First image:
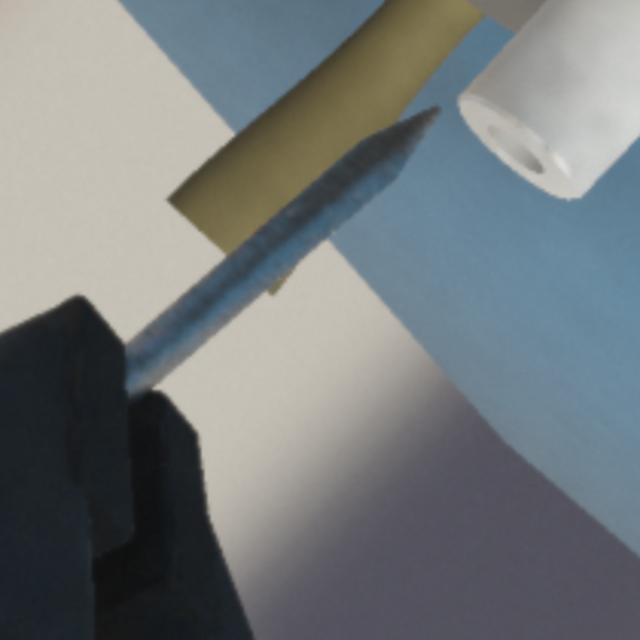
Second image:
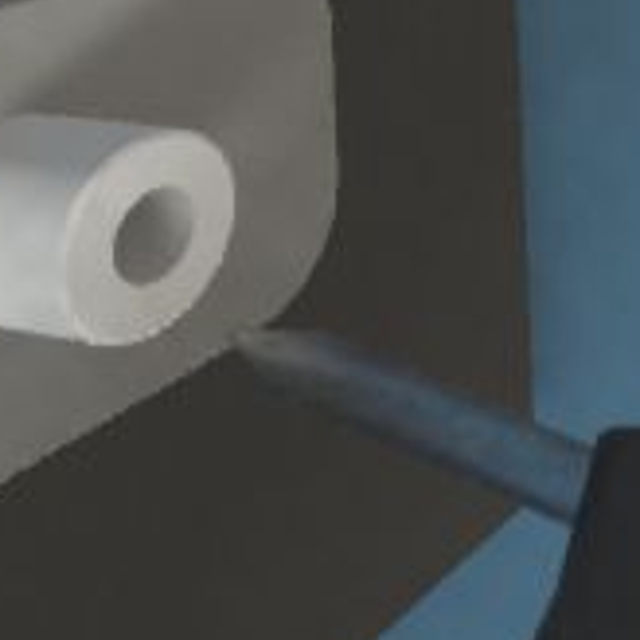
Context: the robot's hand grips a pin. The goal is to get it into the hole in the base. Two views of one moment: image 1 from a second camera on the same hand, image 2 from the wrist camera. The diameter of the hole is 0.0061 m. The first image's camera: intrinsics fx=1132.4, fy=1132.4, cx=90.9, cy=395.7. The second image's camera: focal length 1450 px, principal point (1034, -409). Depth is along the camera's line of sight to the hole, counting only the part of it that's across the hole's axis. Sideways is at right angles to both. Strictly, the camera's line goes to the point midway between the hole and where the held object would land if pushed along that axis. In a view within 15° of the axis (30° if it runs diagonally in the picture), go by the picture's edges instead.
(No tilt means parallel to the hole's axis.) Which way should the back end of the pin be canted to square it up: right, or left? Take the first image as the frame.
It should be canted right.

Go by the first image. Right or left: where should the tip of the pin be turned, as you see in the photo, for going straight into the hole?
left

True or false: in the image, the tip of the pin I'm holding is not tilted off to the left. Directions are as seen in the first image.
True

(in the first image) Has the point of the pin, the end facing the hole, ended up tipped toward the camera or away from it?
Away from it

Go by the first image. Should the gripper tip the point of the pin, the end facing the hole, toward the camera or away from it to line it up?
Toward the camera

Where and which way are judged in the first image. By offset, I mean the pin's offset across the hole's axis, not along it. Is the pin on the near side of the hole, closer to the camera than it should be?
Yes

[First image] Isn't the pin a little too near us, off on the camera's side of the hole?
Yes

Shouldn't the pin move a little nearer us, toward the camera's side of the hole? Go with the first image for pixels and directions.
No

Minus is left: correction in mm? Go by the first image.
7.0 mm

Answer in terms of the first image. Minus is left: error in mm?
-7.0 mm

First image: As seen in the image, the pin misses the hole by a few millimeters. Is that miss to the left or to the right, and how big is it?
To the left, 7.0 mm
